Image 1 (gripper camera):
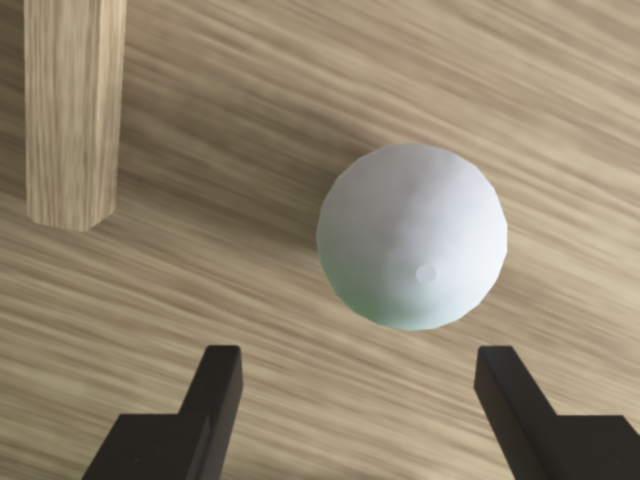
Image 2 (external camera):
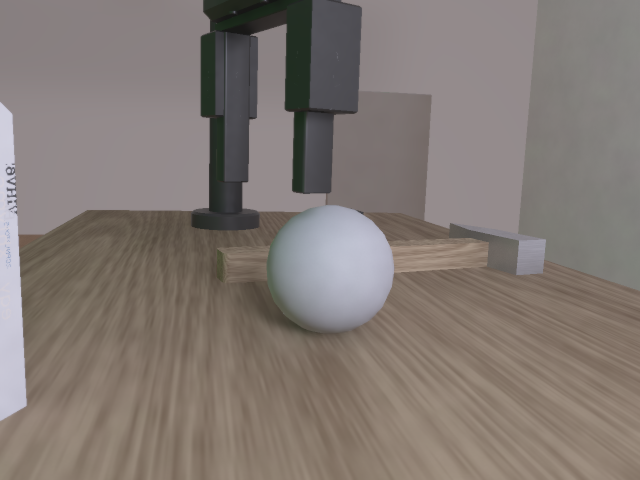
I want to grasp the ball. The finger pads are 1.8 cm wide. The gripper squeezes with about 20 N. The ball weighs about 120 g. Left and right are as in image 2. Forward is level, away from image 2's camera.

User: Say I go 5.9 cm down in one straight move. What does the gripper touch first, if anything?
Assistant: The ball
